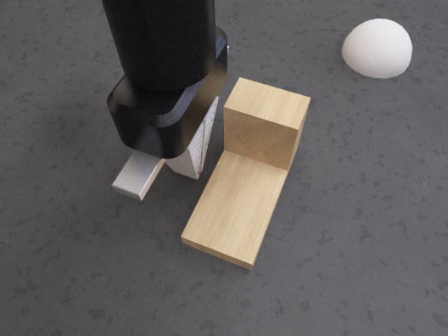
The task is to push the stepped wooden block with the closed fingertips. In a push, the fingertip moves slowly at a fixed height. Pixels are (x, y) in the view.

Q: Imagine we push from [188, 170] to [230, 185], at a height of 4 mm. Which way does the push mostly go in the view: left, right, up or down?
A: right

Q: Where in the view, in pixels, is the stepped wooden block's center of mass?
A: [254, 156]

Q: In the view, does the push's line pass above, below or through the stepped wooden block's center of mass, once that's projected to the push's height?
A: Below it

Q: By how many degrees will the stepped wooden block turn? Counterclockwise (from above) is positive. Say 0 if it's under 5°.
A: 22
